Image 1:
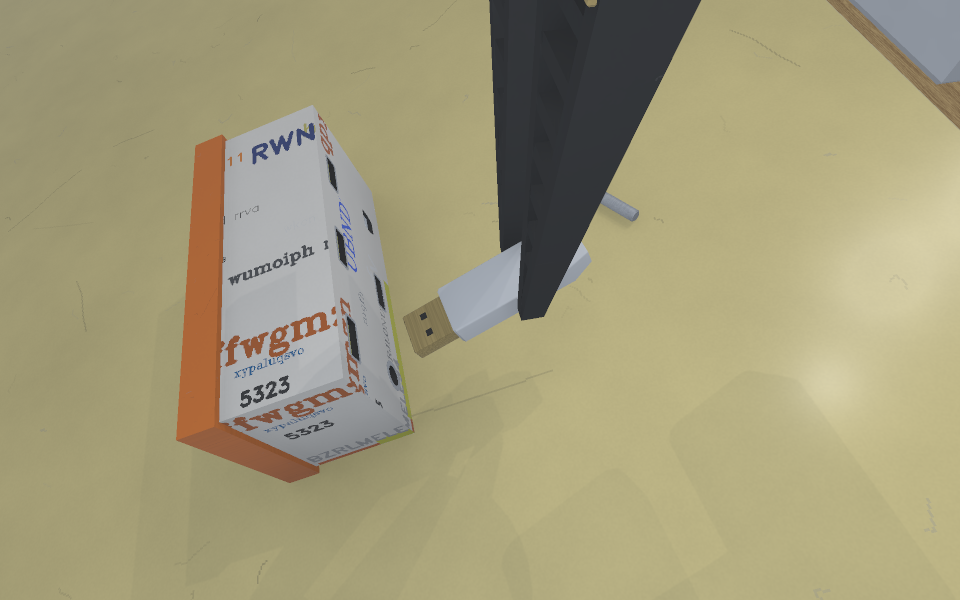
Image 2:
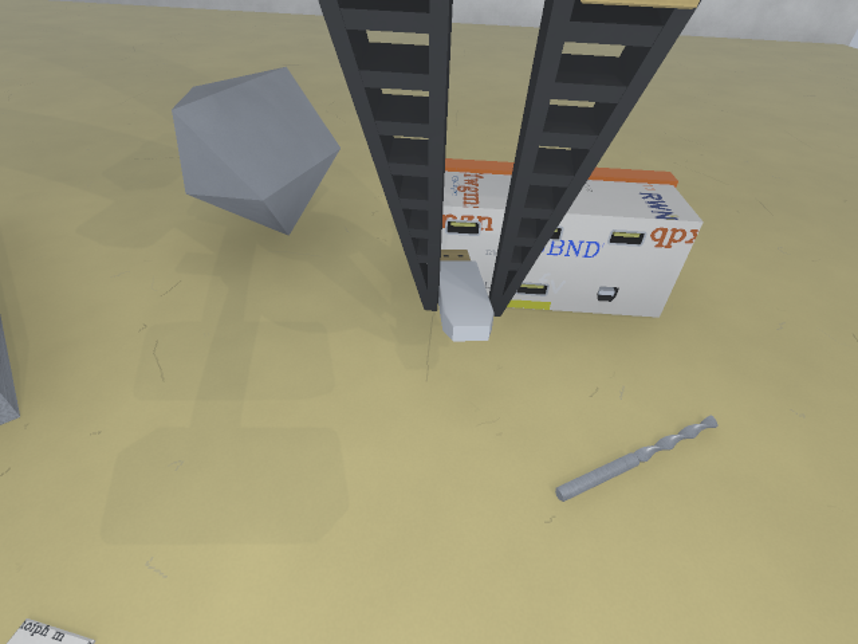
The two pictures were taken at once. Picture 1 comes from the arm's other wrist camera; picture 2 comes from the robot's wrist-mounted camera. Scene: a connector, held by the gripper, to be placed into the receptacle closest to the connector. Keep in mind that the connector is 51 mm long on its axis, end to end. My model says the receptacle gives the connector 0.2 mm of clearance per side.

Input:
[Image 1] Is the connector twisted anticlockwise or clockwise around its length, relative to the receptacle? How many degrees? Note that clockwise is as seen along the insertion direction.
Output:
0°
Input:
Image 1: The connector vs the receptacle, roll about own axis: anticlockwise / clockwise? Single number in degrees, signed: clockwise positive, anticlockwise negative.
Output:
0
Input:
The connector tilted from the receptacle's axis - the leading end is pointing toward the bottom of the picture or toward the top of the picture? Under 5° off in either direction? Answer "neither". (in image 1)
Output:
down
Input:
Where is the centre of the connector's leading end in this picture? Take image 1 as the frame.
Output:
(411, 337)
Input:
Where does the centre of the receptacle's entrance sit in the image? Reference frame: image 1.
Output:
(353, 338)
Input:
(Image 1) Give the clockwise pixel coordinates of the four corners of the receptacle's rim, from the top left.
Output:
(346, 315), (354, 323), (359, 362), (351, 354)
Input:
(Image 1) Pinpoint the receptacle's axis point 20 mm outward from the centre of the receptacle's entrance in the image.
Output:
(421, 313)
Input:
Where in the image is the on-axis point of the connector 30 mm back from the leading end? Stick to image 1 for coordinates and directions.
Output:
(509, 282)
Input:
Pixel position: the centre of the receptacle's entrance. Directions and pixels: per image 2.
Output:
(463, 227)
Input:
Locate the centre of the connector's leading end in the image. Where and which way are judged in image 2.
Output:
(451, 254)
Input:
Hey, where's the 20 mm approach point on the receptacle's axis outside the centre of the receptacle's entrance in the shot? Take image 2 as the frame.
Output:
(462, 254)
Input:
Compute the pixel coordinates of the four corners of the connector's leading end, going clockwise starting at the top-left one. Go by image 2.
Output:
(435, 249), (467, 249), (466, 260), (435, 260)
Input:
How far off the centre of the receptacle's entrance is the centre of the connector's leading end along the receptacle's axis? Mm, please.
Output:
15.2 mm
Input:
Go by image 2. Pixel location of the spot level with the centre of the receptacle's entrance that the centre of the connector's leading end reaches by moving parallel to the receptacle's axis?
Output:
(452, 234)
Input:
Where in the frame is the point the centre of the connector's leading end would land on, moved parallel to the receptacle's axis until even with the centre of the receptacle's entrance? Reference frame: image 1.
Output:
(360, 356)
